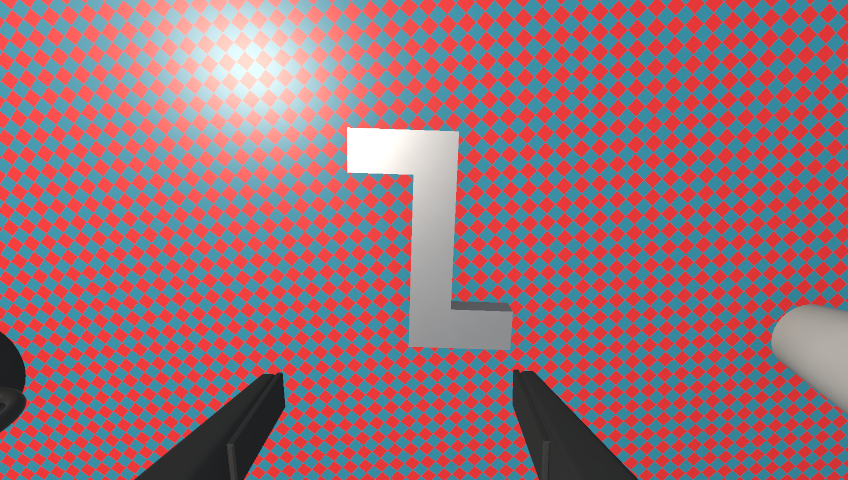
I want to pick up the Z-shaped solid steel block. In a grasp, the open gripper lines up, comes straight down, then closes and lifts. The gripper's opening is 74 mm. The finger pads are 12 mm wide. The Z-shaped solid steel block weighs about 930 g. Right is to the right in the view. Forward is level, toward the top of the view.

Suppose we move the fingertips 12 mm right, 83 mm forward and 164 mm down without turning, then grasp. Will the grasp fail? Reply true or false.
true

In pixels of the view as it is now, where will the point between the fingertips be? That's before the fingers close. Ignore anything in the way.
(431, 145)

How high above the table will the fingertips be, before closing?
6 mm

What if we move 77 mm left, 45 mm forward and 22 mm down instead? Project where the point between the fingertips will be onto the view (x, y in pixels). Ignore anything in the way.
(184, 240)

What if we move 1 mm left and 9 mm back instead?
(394, 413)
